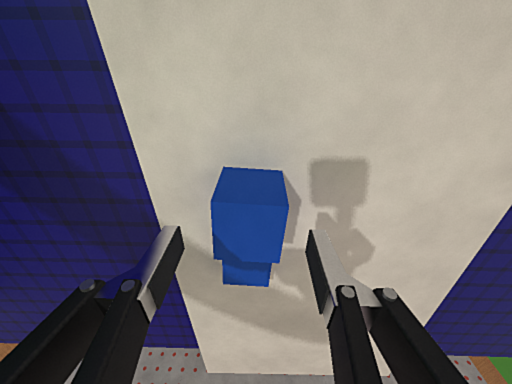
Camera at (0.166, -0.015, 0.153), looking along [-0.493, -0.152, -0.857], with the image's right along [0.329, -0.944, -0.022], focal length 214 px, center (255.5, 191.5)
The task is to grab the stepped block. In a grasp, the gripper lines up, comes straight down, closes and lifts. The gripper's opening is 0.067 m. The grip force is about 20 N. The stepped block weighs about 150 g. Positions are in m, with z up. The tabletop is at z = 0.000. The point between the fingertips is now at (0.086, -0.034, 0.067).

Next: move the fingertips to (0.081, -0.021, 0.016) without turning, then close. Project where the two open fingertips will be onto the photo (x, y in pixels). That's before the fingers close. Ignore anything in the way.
(185, 190) and (275, 192)

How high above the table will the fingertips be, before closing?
0.016 m

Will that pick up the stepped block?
No.

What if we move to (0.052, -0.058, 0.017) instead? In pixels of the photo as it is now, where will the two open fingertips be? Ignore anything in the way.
(223, 232) and (303, 234)

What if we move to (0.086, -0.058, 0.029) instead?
(234, 208) and (328, 211)
